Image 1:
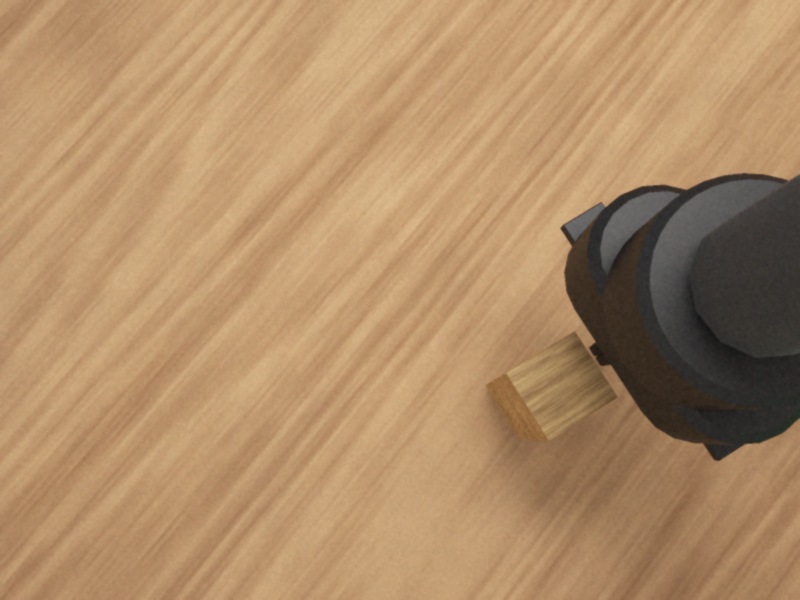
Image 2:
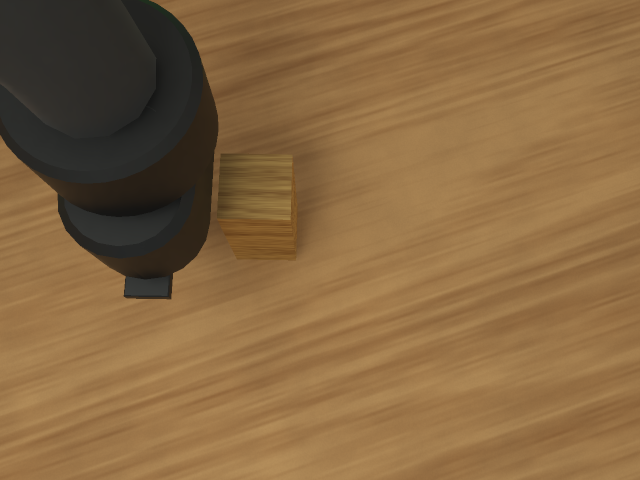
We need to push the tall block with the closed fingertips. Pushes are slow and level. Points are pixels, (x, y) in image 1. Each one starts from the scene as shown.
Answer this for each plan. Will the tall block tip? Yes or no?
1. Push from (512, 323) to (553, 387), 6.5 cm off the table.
Yes
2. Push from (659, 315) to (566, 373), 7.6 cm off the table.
Yes
